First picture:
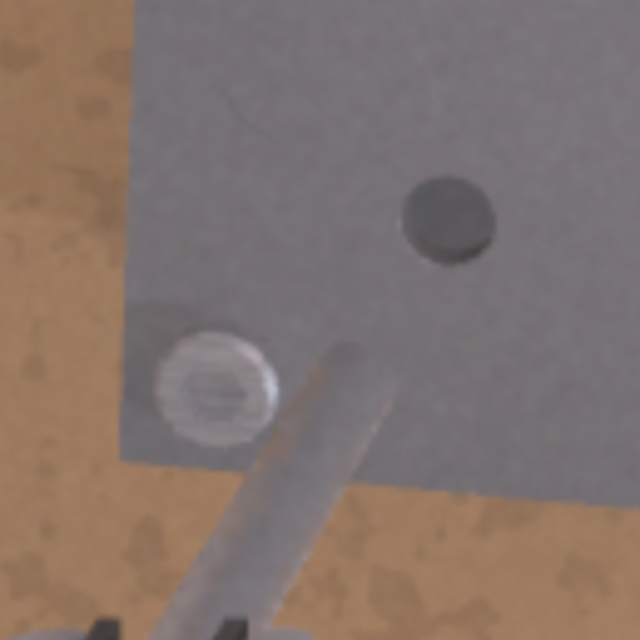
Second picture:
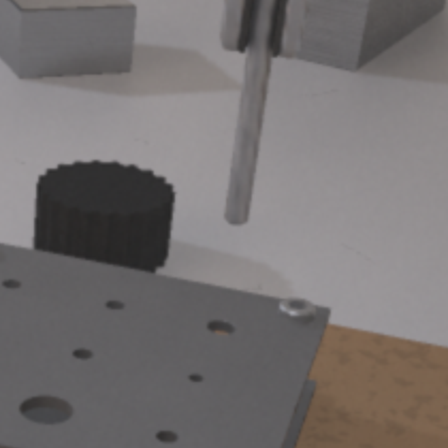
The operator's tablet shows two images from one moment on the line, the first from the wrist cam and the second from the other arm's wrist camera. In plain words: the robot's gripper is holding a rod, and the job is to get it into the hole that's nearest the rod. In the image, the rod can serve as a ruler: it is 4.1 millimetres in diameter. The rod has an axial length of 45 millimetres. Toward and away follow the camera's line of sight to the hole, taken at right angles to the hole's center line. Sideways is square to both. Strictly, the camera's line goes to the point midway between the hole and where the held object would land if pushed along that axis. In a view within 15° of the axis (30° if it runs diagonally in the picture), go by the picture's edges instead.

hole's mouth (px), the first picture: (446,222)
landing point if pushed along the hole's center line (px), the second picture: (220,327)
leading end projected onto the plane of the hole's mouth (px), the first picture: (450,217)
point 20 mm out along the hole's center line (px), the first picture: (350,385)

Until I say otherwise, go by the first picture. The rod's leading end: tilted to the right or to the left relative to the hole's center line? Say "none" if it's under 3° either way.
none

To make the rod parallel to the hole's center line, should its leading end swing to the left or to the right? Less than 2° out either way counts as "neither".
neither
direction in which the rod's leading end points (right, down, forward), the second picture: [-0.06, 0.80, 0.59]
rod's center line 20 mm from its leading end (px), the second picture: (252,102)
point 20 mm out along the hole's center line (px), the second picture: (237,219)
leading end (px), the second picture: (235,222)
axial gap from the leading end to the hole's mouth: 19.6 mm
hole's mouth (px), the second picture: (221,326)

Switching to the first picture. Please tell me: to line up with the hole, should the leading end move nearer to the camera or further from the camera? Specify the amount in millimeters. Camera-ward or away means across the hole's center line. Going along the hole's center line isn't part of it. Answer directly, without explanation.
further, 0.4 mm
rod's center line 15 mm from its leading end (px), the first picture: (270,526)
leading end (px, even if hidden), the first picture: (356,376)
